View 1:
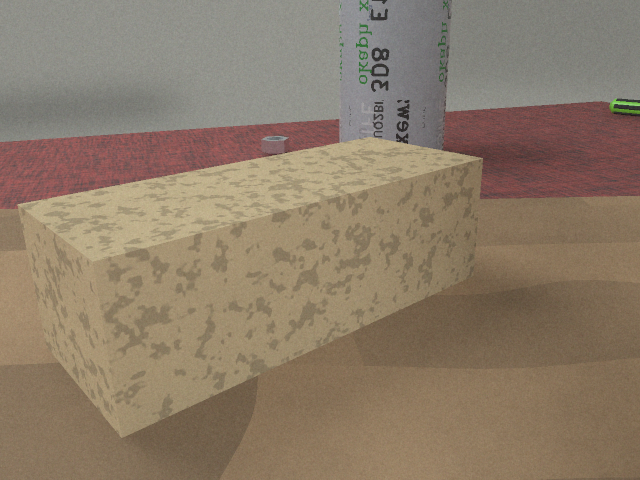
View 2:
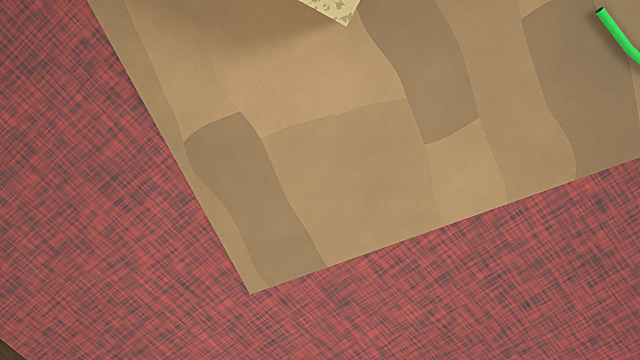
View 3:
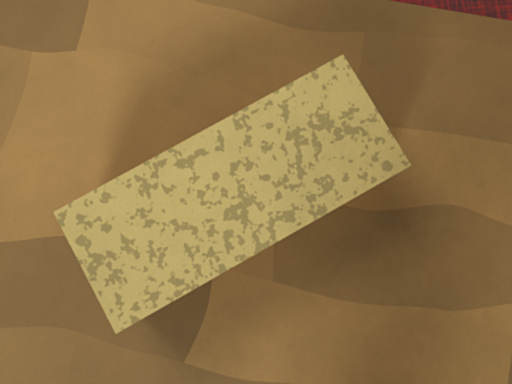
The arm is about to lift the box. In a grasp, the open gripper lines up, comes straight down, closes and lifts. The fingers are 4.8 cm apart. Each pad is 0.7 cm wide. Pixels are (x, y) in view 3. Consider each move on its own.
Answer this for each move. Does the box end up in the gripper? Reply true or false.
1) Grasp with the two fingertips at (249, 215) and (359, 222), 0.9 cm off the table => false
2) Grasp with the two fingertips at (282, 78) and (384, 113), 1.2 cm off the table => false
